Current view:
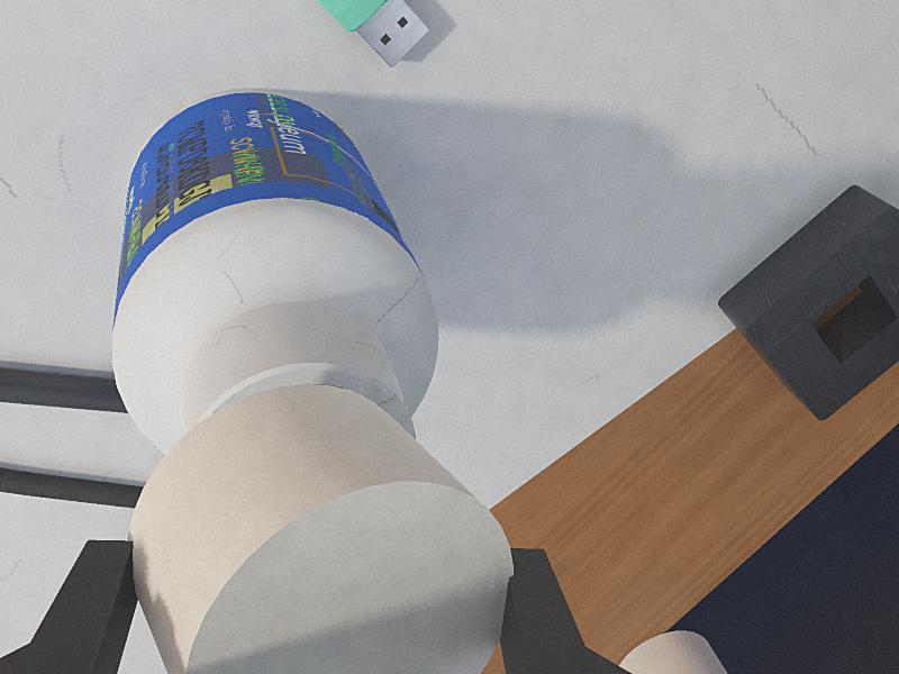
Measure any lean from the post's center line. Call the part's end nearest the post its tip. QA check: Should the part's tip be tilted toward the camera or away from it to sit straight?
The tip should be tilted 5° toward the camera.

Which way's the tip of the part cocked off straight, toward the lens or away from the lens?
Away

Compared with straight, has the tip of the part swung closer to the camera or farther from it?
farther

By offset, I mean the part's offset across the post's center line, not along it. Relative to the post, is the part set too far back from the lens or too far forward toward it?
Too far forward toward the lens, 1 mm.

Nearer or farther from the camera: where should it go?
farther

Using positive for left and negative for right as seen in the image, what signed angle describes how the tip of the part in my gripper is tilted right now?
16°

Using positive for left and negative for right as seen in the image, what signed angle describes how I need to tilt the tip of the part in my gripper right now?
-16°

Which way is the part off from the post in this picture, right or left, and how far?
Left, 5 mm

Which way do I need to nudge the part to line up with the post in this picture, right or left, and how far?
Right, 5 mm

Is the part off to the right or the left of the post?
It's off to the left.
